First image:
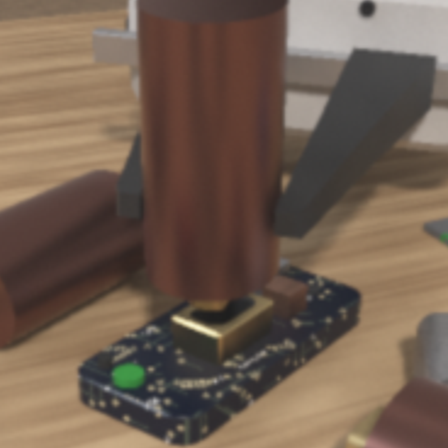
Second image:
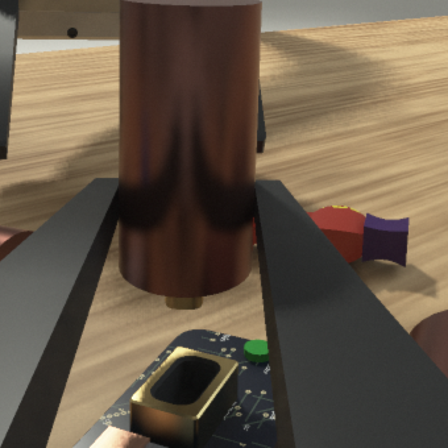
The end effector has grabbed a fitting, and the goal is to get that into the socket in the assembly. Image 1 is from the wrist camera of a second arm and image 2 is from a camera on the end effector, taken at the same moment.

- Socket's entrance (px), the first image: (223, 308)
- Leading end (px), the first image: (213, 294)
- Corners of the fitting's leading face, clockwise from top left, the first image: (204, 277), (237, 281), (222, 311), (187, 307)
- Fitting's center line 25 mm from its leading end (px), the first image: (213, 191)
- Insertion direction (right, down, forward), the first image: [-0.04, 0.84, 0.54]
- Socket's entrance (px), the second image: (186, 379)
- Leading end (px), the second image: (185, 294)
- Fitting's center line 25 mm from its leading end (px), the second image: (187, 186)
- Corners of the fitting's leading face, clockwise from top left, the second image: (169, 279), (203, 280), (201, 310), (165, 309)
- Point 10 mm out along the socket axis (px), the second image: (186, 334)
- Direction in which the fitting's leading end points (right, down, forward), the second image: [-0.03, 0.98, 0.19]
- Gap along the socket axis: 12 mm
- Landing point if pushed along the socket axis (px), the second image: (184, 341)
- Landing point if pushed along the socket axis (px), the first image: (212, 338)

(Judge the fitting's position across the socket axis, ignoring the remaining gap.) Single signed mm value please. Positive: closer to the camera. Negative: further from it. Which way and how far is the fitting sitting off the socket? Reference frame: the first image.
14

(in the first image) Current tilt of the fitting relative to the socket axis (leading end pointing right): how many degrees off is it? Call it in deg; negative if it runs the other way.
0.8

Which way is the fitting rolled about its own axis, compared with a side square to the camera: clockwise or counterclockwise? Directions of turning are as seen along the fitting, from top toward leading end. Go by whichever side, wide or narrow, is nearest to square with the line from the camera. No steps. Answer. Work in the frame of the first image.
Clockwise

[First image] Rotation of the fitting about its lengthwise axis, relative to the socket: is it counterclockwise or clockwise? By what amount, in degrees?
22.9 deg counterclockwise

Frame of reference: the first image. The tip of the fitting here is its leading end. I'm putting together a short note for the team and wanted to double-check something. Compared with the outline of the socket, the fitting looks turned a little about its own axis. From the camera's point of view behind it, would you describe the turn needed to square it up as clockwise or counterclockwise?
Clockwise

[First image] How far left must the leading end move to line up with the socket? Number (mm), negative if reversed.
-2

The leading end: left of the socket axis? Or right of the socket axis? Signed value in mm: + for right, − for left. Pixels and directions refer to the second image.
0

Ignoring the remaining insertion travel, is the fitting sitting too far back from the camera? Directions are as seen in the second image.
Yes.
